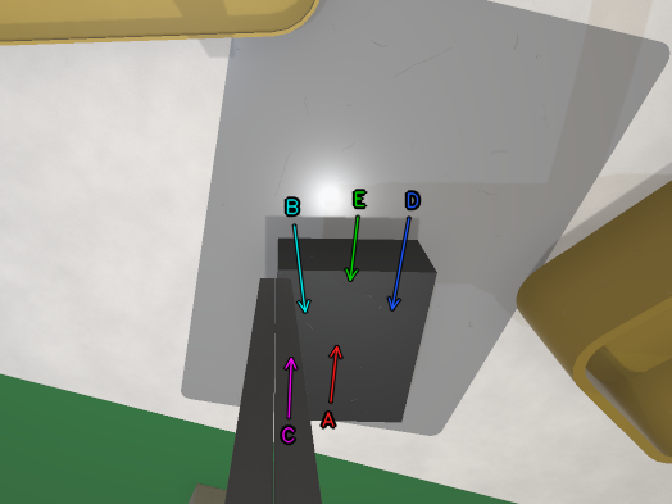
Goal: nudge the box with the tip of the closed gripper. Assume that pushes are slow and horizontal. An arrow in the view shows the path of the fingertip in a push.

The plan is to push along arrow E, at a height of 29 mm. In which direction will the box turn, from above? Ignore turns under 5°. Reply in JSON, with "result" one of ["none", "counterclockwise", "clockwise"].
{"result": "none"}

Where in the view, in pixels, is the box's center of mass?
[342, 334]

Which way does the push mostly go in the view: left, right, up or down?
down

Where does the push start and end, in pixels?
From [357, 216] to [350, 279]
